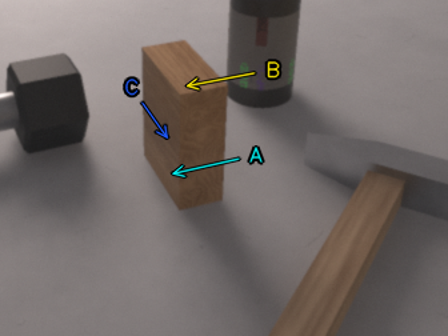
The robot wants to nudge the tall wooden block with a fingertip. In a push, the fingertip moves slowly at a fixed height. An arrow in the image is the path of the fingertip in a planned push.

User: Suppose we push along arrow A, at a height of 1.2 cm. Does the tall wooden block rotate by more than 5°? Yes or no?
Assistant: Yes
